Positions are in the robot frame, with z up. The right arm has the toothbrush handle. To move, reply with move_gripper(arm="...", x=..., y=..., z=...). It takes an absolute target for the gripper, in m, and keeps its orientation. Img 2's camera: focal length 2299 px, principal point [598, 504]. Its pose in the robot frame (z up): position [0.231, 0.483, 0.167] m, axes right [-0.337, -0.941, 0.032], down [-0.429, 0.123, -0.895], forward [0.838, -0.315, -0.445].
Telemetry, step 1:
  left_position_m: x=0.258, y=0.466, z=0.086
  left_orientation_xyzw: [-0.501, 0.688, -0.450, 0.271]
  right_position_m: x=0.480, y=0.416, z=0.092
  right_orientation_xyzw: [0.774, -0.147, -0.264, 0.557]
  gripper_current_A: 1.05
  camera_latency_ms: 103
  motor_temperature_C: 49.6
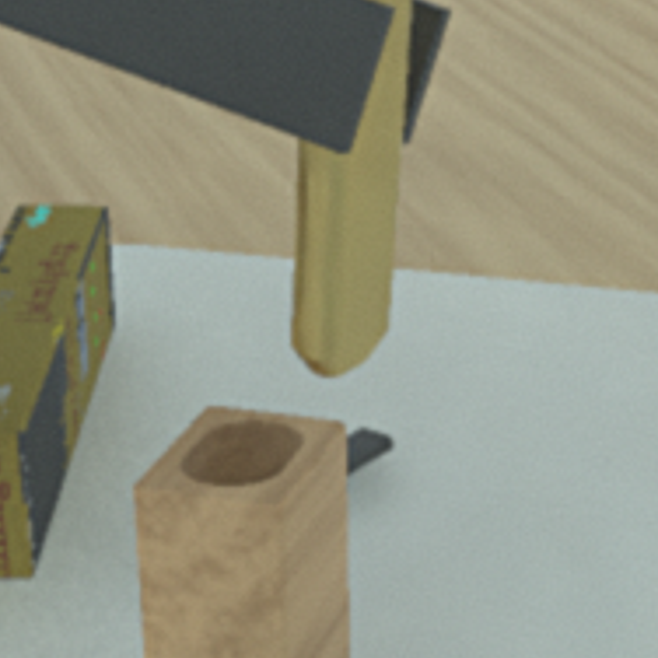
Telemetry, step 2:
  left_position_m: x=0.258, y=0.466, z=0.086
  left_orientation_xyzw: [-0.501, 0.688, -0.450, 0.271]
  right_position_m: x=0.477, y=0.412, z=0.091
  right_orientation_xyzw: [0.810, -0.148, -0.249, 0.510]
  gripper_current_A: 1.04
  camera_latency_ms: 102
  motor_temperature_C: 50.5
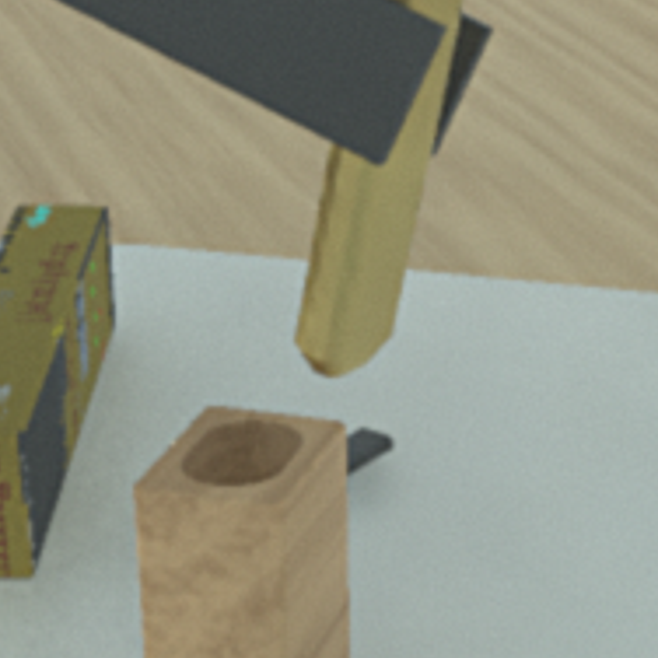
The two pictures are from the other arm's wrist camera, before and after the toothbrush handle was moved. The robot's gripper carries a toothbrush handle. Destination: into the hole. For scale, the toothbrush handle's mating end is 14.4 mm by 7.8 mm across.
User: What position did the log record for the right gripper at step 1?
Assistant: x=0.480, y=0.416, z=0.092
